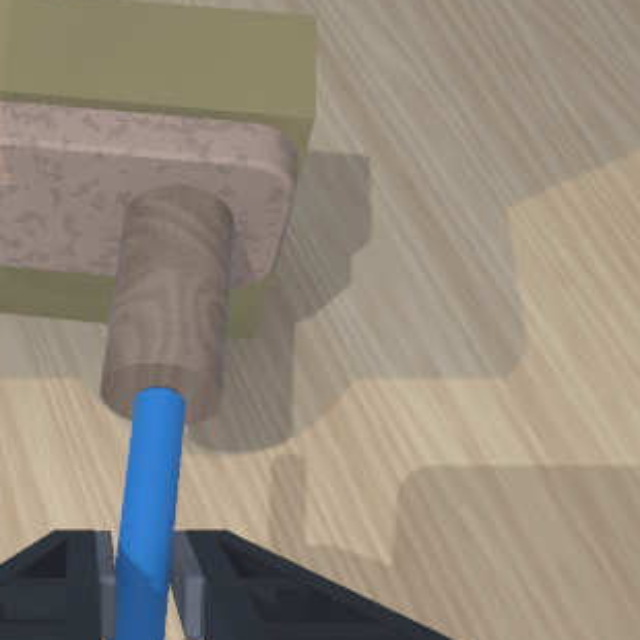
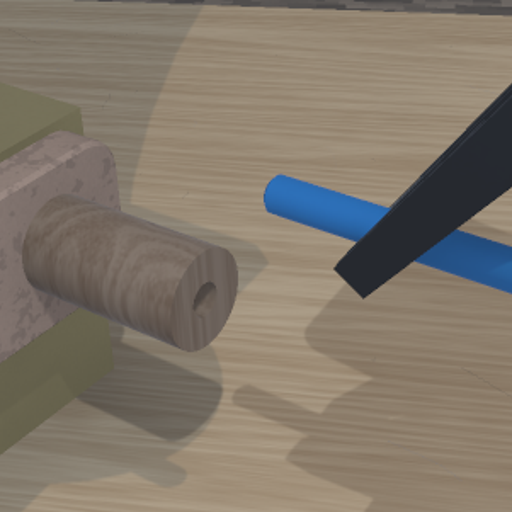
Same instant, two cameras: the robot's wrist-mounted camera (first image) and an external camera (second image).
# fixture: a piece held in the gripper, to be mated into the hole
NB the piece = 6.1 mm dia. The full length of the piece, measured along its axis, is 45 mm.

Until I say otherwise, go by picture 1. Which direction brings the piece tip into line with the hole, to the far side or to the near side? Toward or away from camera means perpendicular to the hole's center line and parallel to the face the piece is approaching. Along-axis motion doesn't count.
far side

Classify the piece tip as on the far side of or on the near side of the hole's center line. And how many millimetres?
near side, 25 mm

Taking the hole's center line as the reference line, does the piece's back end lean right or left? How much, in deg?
left, 0.2°

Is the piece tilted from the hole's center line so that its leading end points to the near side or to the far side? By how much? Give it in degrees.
0.0°

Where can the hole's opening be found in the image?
[160, 396]

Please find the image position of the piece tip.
[161, 397]

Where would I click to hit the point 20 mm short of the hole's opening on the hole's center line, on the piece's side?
[148, 516]

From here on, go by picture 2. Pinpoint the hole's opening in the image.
[205, 300]

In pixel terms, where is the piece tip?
[272, 192]

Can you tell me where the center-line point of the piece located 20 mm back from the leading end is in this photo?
[384, 229]

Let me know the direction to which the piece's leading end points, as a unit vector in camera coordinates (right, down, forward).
[-0.79, -0.34, 0.51]

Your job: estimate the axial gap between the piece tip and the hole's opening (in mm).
15 mm

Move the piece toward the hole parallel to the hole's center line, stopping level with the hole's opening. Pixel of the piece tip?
[193, 167]

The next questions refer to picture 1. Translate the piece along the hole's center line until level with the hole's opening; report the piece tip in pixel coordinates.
[171, 295]
